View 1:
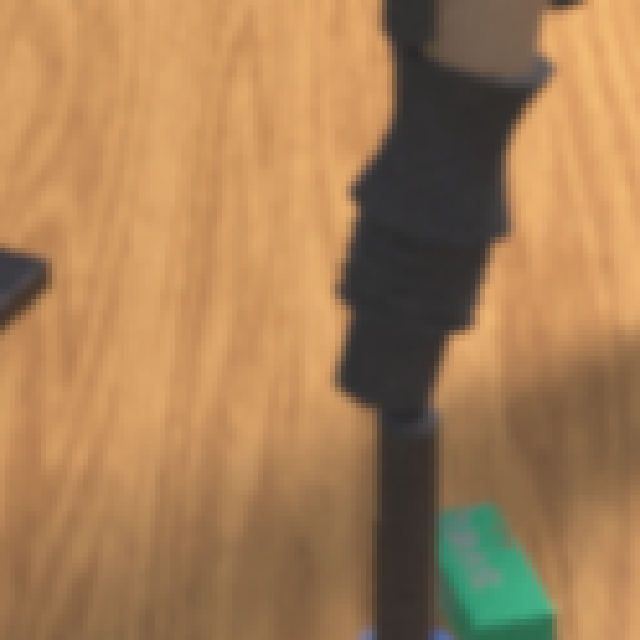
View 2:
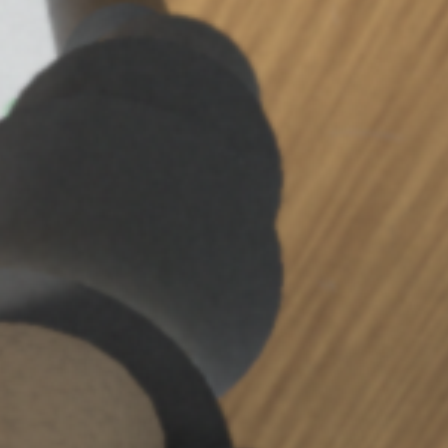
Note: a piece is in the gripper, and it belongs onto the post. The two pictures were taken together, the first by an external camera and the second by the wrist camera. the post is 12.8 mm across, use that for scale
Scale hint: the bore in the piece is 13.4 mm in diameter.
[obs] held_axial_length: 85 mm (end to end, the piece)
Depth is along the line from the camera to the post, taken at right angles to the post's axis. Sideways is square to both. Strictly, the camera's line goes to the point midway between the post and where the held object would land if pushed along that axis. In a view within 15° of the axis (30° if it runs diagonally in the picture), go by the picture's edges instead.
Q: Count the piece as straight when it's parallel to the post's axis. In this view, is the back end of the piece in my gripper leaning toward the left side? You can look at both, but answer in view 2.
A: Yes
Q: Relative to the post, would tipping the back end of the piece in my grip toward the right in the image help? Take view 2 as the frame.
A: Yes
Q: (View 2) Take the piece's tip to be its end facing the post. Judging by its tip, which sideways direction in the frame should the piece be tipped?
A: Left
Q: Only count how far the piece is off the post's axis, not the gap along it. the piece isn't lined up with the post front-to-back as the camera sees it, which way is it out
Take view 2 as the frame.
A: back, away from the camera
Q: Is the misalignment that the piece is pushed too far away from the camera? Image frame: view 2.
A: Yes
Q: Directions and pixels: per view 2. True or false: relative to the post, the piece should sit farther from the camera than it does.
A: False
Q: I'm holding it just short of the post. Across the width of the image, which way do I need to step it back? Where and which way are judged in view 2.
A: To the left.
